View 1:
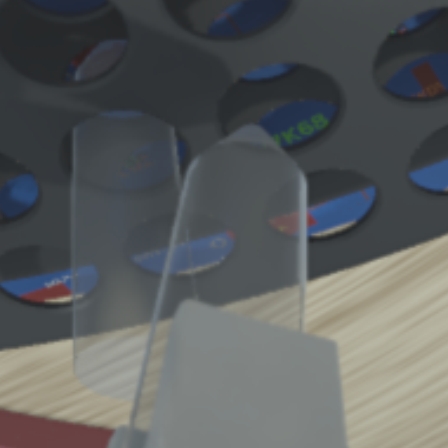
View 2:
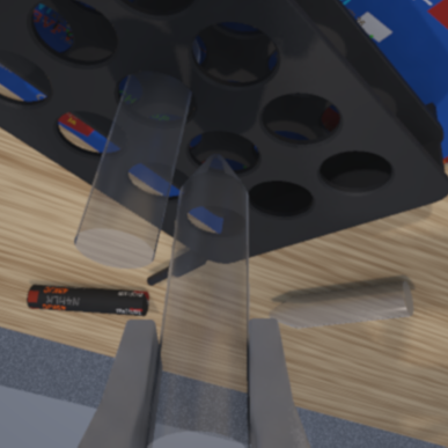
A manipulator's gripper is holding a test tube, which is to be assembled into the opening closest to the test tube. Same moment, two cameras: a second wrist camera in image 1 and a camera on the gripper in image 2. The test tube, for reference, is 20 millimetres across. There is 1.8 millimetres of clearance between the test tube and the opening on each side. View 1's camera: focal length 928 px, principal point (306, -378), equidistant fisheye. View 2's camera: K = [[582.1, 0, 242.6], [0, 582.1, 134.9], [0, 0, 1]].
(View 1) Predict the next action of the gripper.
Tilt the test tube's rear end 9 degrees right and 13 degrees away from the camera, pivoting on its tip. Shift the test tube 6.1 mm right and 2.4 mm away from the camera. Then slide it straight in.

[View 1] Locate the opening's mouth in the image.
(280, 113)

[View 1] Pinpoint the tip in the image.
(252, 135)

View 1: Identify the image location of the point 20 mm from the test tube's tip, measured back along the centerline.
(244, 196)

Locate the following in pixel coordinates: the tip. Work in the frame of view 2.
(216, 160)

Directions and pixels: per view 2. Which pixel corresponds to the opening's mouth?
(223, 155)

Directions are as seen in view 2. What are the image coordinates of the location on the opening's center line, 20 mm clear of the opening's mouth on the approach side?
(215, 206)

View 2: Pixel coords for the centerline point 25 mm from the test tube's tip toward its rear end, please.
(212, 215)

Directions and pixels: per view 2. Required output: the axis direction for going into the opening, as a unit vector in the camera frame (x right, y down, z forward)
[0.11, -0.77, 0.63]

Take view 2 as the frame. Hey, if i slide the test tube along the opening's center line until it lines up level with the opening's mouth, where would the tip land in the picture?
(219, 143)

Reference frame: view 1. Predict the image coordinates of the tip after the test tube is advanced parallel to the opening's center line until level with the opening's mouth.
(246, 111)

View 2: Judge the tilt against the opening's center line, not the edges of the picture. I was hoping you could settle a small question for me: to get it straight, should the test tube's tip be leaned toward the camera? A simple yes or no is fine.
Yes

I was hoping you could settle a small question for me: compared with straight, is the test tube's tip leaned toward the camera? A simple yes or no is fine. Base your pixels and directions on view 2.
No
